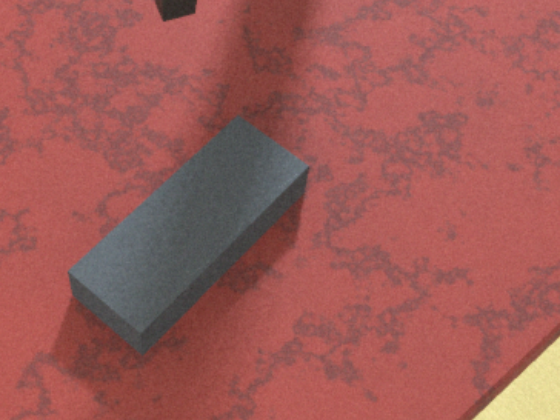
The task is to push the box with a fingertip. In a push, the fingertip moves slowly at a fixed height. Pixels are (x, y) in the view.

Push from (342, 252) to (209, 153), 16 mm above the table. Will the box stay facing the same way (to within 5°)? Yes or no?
No

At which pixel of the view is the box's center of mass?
(192, 229)

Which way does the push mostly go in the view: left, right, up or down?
left
